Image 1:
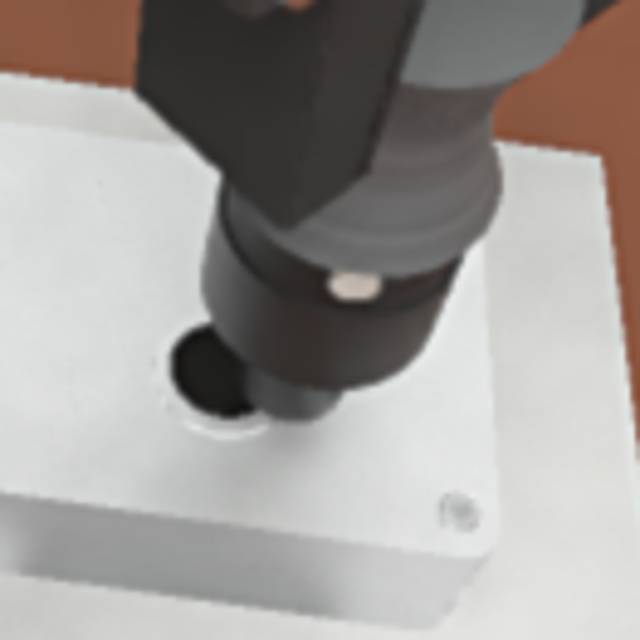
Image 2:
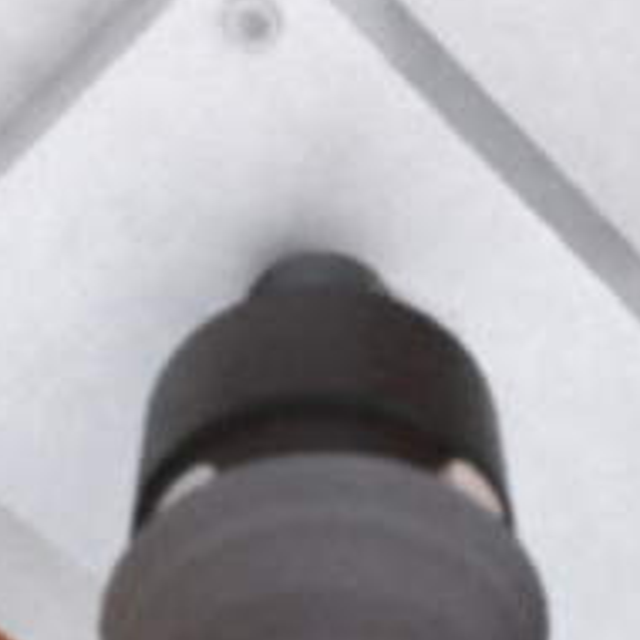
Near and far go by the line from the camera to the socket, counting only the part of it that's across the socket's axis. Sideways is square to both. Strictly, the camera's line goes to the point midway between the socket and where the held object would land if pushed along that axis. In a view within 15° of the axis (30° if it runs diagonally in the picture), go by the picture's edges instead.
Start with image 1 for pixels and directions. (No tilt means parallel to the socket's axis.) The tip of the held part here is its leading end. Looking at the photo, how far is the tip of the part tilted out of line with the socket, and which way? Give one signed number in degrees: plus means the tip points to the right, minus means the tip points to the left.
2°

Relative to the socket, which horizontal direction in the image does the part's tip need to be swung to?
Left

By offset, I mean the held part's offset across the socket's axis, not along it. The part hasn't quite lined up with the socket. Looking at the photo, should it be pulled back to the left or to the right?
It should be pulled back to the left.

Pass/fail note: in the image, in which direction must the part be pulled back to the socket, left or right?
Left

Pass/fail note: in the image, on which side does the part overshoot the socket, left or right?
Right
